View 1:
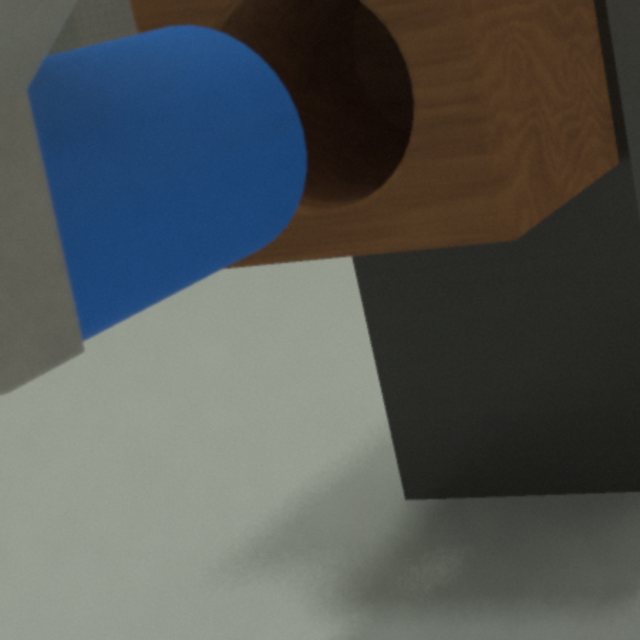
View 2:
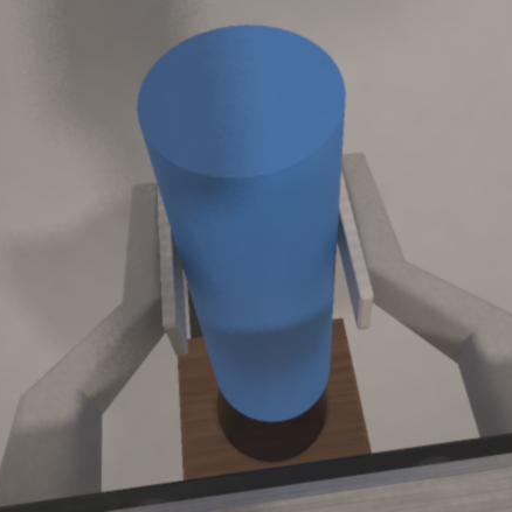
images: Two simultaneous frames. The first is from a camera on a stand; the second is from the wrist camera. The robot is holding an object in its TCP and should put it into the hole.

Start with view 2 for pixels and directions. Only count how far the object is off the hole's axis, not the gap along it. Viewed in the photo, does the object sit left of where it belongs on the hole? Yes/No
No
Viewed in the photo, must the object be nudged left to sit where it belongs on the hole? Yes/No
Yes
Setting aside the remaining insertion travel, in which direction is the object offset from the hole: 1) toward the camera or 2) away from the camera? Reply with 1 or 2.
2
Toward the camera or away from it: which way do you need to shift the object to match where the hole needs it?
Toward
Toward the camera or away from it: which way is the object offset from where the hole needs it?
Away
